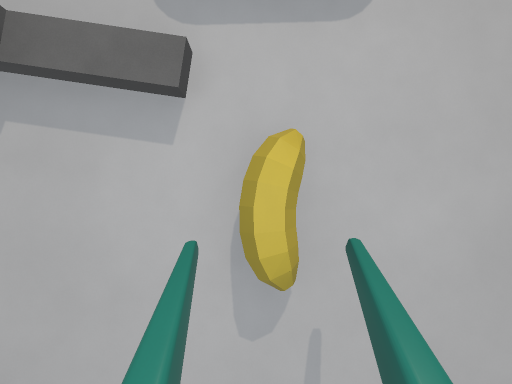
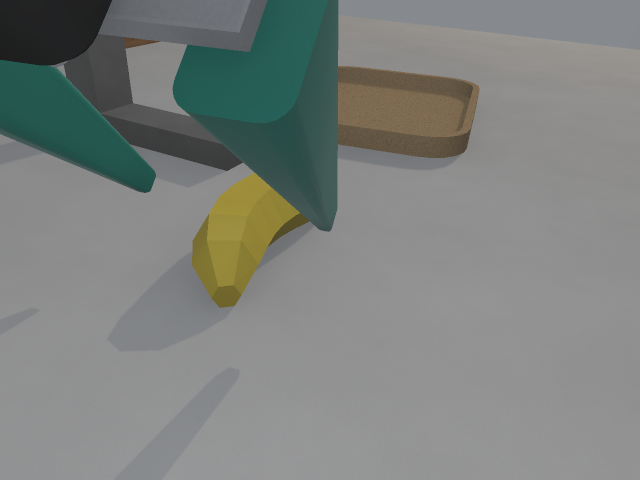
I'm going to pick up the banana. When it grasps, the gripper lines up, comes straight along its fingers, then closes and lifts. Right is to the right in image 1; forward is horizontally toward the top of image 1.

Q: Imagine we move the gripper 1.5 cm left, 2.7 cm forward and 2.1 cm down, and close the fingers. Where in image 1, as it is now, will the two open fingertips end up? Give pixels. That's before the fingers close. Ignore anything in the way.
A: (179, 192) and (307, 190)

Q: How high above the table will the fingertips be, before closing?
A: 0.9 cm

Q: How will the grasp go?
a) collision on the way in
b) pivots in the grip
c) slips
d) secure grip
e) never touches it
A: d
